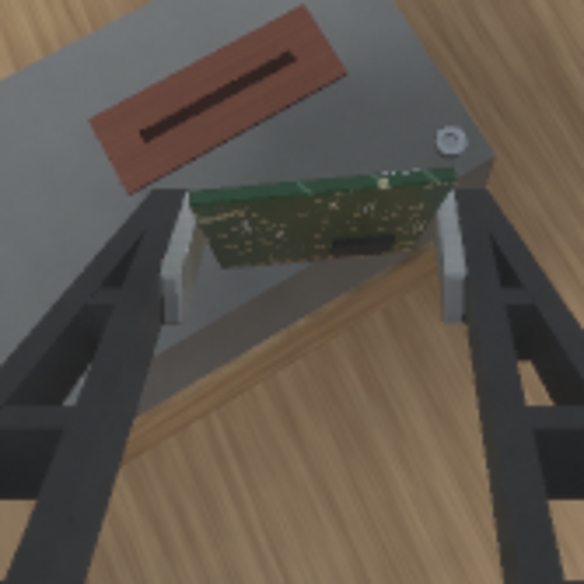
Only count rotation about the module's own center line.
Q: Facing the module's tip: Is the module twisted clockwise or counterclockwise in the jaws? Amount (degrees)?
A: 5.8° clockwise
